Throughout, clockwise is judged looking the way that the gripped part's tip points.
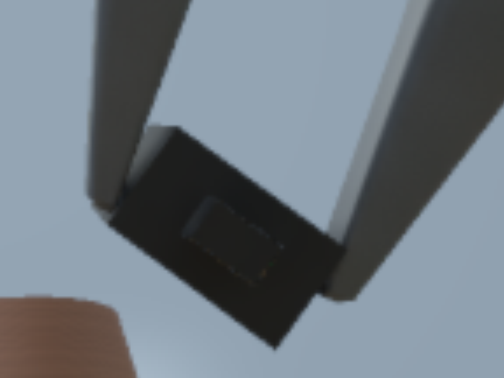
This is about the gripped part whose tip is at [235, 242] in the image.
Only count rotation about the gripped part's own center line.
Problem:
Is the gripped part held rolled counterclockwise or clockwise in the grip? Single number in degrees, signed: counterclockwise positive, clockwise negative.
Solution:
15

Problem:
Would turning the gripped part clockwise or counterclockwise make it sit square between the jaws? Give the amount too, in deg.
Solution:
15° clockwise
